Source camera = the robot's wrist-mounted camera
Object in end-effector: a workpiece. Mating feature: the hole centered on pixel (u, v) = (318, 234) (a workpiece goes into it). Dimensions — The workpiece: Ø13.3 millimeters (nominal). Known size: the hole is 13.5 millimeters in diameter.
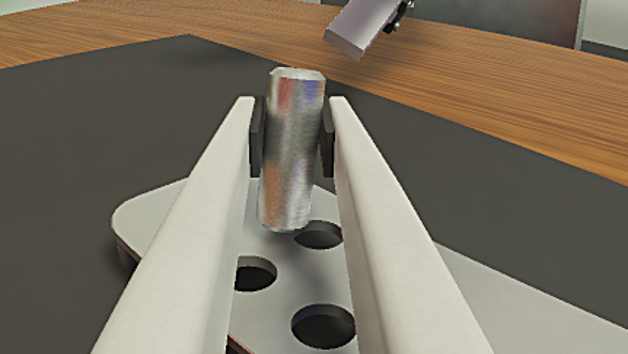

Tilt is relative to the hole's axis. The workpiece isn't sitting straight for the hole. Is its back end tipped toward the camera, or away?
Away
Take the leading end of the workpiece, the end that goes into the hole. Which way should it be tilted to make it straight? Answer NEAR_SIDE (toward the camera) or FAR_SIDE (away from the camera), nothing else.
FAR_SIDE
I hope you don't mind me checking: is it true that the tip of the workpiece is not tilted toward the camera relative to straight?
No
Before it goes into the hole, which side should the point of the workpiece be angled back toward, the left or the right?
It should be angled back toward the right.
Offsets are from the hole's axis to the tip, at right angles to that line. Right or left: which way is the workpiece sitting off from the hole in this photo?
left
